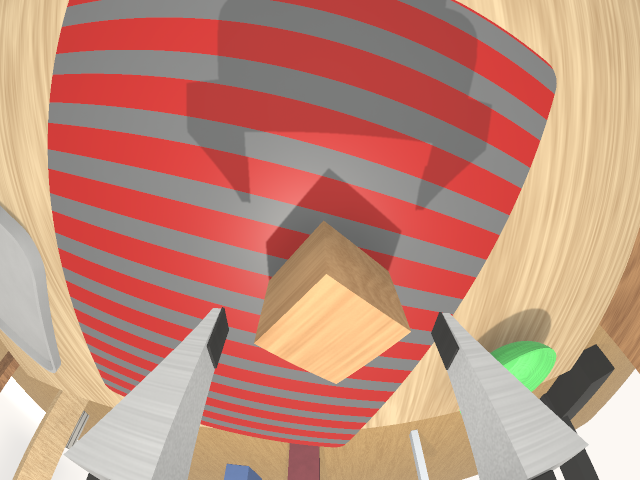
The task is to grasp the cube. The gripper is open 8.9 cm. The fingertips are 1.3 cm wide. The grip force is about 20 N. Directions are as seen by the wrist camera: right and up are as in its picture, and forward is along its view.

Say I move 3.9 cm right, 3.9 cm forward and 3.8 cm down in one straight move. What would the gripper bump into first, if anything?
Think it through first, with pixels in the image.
Path of the gripper's tip: (333, 324) to (396, 363)
Height above the table: 6.4 cm to 4.7 cm
After 3.7 cm, a finger hits the cube at (286, 356).
Answer: The cube
